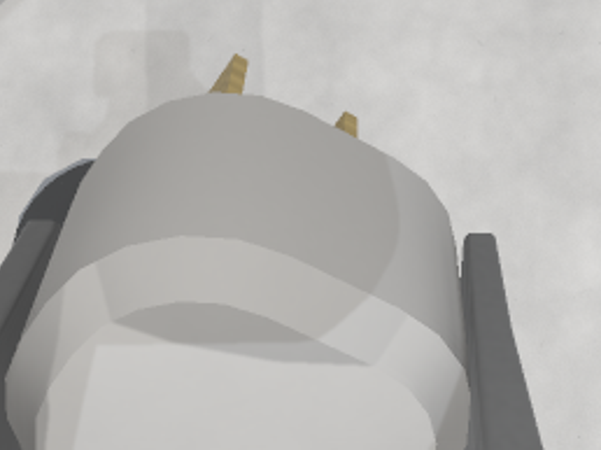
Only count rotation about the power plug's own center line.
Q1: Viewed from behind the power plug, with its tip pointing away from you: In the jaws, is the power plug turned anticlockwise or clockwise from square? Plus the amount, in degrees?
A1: Clockwise, 31 deg
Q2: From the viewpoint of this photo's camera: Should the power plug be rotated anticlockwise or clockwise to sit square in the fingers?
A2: Anticlockwise
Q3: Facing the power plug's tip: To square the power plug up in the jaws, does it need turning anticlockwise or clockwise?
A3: Clockwise
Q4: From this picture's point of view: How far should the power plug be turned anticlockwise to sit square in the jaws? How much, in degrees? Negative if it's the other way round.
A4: 31
